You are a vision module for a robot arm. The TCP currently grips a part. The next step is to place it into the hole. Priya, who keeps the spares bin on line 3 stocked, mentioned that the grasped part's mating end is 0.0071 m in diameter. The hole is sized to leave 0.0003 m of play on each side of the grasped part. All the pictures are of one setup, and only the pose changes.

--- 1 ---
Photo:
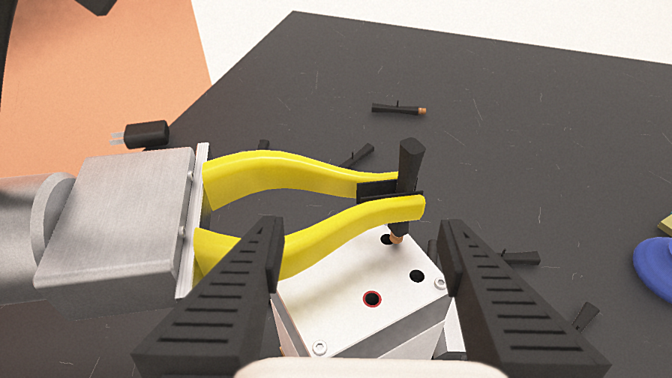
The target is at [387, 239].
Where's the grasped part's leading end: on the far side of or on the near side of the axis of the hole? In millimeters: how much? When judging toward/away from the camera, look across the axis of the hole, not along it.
1 mm to the near side

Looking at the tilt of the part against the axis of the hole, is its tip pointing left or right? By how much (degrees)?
1 degree left

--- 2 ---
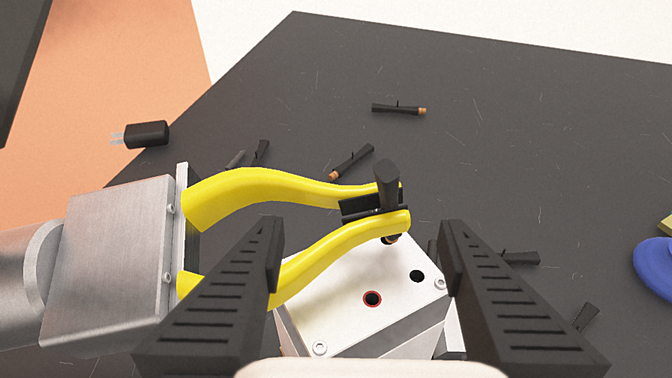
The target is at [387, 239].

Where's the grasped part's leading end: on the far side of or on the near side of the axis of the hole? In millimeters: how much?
4 mm to the near side

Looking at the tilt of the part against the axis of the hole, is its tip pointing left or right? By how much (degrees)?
5 degrees right

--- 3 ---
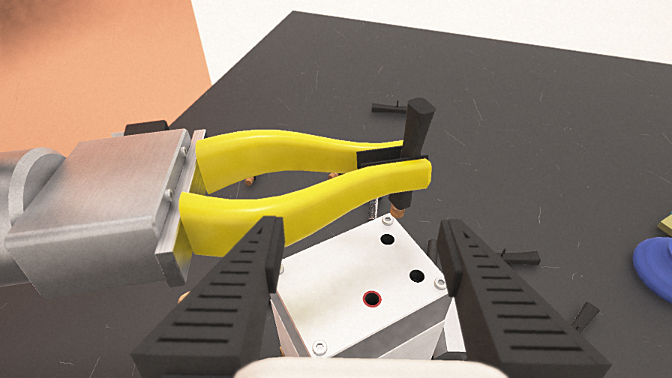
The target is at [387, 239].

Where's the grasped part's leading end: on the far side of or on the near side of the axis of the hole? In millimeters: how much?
0 mm

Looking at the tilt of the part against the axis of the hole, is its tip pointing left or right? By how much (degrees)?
3 degrees left

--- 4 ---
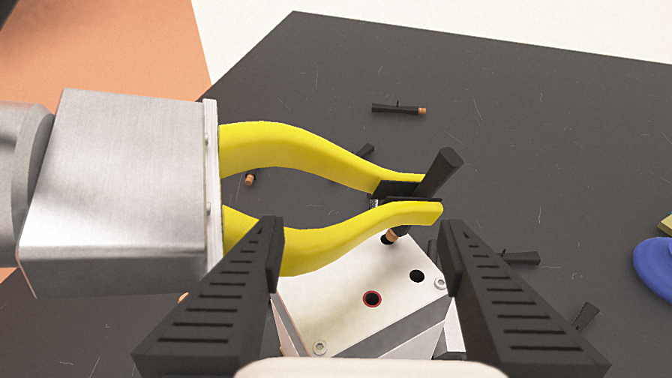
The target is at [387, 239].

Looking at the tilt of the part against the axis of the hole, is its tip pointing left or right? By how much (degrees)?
19 degrees left

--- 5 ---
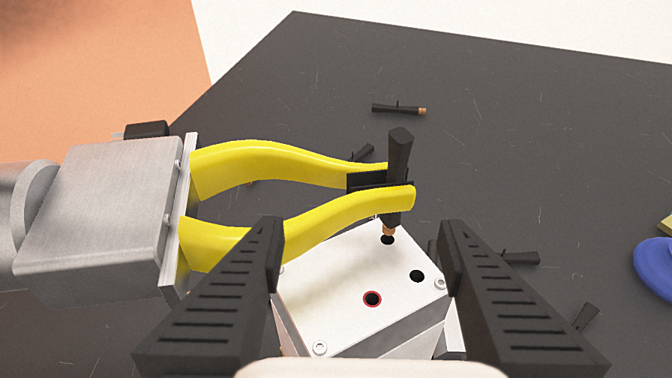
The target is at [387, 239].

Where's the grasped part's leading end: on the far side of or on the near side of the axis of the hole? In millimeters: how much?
0 mm

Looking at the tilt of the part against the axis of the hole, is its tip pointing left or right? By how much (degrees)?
0 degrees

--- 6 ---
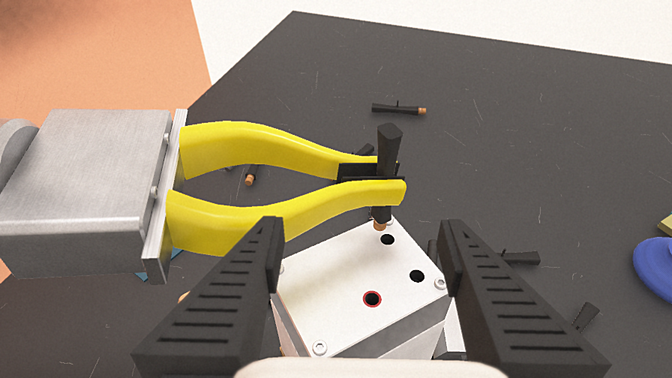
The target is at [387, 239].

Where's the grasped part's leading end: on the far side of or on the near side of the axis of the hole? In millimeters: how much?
2 mm to the far side

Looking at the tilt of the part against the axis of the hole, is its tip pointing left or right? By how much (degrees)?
0 degrees

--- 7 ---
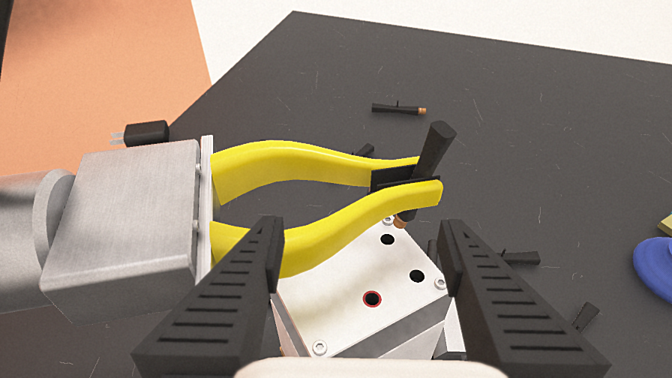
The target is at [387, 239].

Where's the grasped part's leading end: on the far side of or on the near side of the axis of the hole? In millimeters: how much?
2 mm to the far side

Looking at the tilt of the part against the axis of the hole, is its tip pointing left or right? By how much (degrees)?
11 degrees left

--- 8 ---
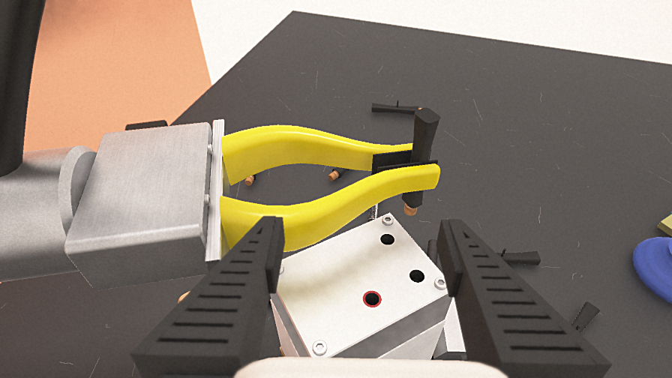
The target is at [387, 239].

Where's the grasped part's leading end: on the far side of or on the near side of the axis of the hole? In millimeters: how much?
16 mm to the far side

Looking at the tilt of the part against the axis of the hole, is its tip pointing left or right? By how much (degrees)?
0 degrees
